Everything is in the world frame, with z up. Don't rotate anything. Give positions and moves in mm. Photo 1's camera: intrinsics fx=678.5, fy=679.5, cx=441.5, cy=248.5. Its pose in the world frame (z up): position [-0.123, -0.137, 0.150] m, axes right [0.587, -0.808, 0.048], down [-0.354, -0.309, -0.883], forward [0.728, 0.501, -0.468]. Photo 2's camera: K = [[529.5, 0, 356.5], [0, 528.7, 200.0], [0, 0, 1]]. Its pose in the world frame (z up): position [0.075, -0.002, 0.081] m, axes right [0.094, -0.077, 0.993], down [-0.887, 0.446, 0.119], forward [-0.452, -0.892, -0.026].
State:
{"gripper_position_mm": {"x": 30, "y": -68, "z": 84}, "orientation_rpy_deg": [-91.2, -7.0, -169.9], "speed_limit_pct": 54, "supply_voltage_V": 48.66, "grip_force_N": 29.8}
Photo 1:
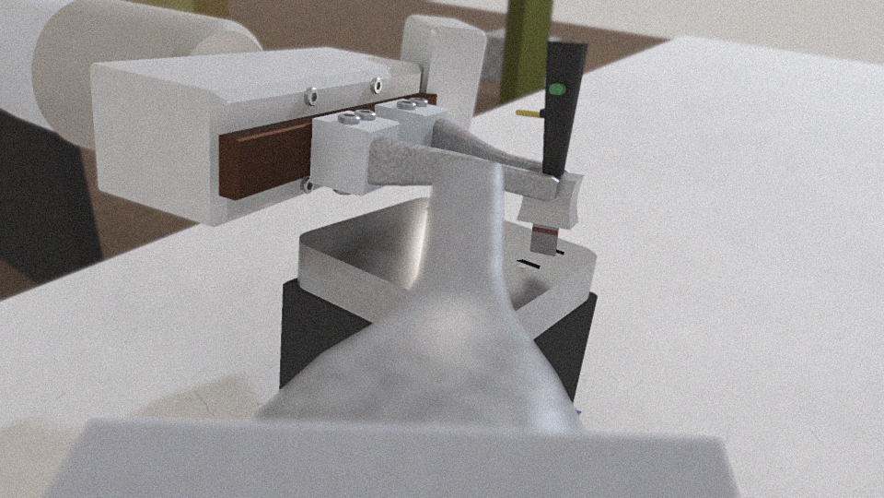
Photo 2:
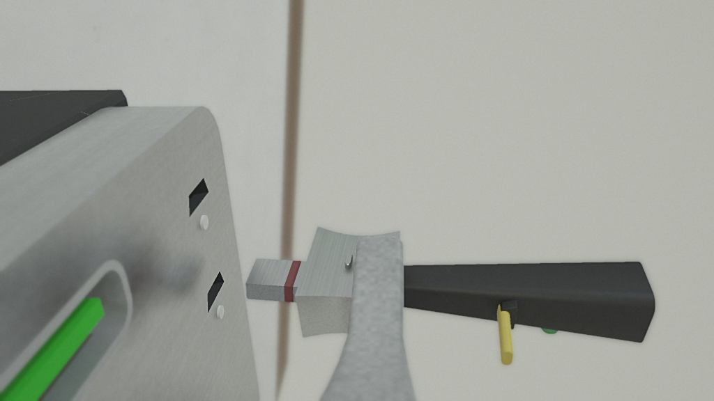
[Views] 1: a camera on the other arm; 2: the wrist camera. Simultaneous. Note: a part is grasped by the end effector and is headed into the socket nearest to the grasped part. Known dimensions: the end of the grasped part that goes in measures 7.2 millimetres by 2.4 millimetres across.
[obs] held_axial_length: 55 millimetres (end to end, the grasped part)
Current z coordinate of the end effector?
84 mm
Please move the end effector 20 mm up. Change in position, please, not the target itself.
{"x": 0, "y": 0, "z": 20}
